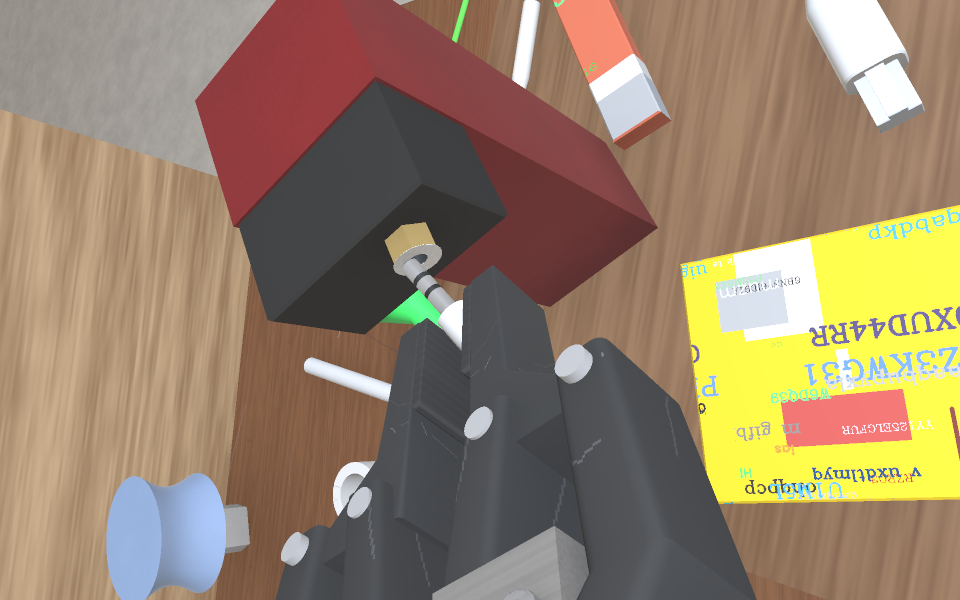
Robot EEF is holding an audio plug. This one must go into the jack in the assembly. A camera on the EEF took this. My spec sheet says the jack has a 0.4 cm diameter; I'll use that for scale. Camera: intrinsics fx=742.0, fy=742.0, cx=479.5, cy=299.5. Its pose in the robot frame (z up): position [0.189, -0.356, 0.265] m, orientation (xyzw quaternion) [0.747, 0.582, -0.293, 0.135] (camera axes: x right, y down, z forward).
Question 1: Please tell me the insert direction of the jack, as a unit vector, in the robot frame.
[-0.95, -0.30, 0.00]
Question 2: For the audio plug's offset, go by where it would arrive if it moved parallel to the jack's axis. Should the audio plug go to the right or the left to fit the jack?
It should go to the right.
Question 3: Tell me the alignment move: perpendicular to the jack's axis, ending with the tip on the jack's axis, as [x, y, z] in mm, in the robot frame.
[-0.3, 1.1, -1.9]
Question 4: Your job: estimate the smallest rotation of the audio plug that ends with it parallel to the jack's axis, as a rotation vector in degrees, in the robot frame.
[2, -8, -14]
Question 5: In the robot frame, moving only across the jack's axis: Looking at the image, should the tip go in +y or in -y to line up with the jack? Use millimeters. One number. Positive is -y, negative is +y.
-1
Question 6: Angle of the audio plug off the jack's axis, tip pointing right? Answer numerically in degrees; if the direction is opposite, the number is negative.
-16
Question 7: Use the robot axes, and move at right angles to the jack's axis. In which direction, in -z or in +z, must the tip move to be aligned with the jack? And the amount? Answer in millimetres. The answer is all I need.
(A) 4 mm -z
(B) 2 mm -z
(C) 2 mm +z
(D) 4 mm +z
B
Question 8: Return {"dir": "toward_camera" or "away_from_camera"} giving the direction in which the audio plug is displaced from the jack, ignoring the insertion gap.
{"dir": "toward_camera"}
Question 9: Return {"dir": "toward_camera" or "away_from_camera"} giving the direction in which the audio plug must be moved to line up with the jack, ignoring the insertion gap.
{"dir": "away_from_camera"}
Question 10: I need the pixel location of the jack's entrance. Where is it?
(417,260)
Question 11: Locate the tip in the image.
(408,263)
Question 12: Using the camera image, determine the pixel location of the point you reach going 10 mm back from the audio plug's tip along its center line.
(439,298)
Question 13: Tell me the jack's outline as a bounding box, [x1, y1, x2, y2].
[408, 253, 427, 266]
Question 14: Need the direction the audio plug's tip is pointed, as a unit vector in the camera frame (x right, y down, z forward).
[-0.62, -0.67, 0.41]
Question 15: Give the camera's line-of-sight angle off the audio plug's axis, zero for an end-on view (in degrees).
60
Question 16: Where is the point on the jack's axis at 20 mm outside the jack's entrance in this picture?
(456,348)
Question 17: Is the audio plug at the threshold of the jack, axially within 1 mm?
Yes
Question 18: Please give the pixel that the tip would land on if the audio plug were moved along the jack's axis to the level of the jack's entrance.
(407,261)
